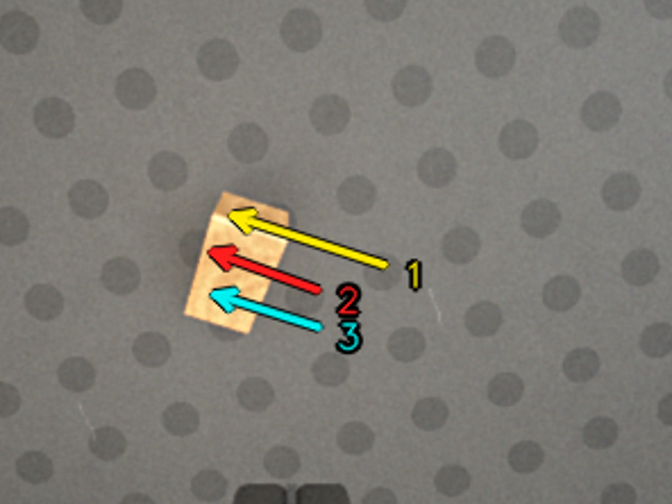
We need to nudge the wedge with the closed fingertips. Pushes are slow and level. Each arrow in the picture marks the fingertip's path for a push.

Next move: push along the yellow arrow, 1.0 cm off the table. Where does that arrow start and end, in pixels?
From [384, 265] to [233, 215]

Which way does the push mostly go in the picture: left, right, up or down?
left

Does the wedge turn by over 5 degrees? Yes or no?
Yes
